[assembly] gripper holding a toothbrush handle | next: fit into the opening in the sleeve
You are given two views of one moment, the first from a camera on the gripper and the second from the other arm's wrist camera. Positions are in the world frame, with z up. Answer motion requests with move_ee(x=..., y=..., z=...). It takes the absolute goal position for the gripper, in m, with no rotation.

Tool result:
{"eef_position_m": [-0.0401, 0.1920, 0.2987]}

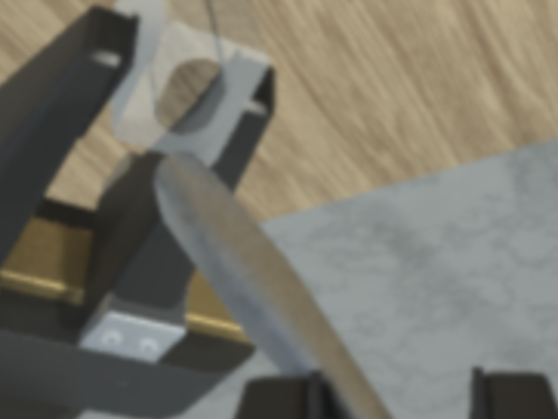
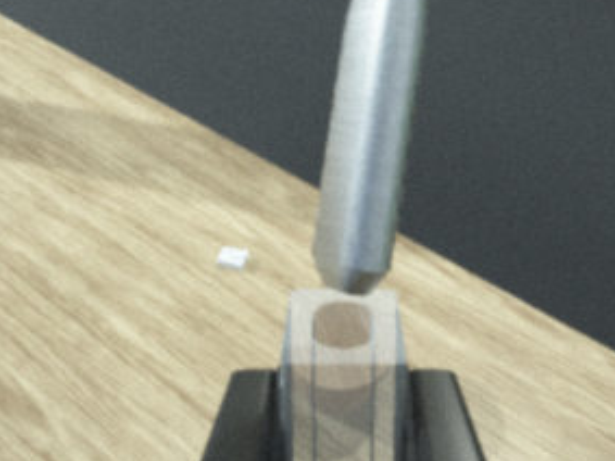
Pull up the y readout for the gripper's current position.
0.1920 m
